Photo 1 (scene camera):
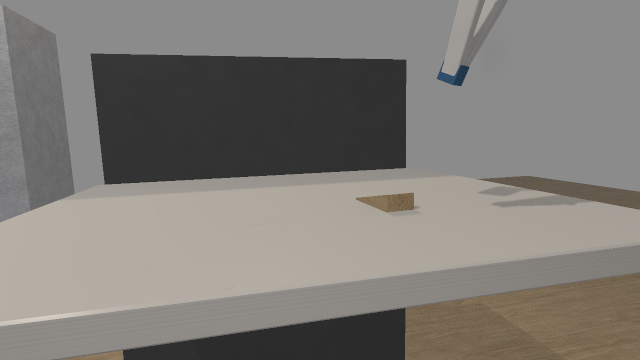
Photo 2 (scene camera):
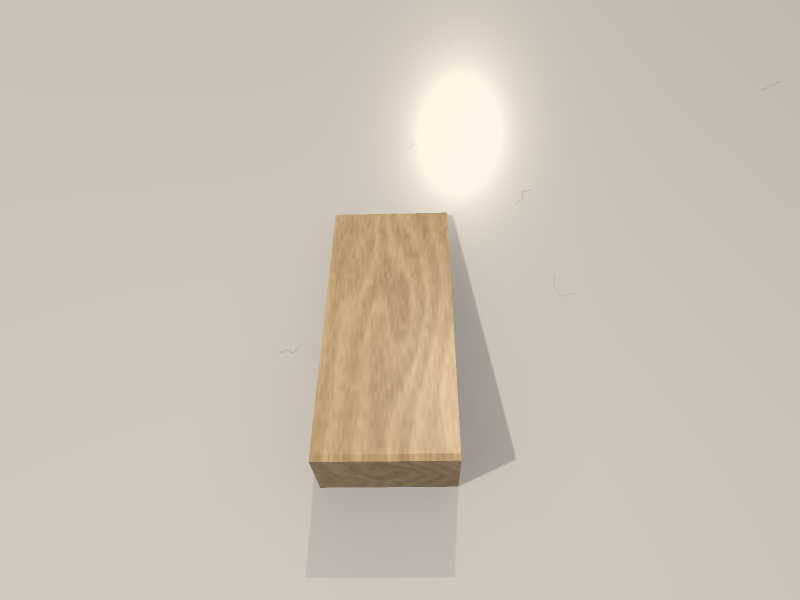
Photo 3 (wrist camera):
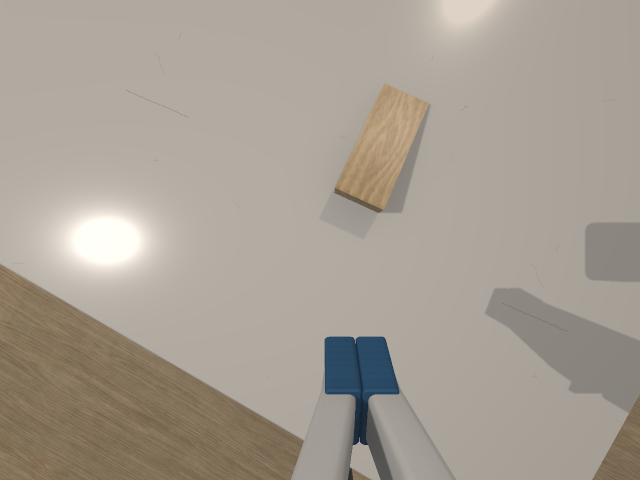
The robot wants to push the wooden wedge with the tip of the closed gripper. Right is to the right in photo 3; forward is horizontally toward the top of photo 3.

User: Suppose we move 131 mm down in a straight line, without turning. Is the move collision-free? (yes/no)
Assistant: yes
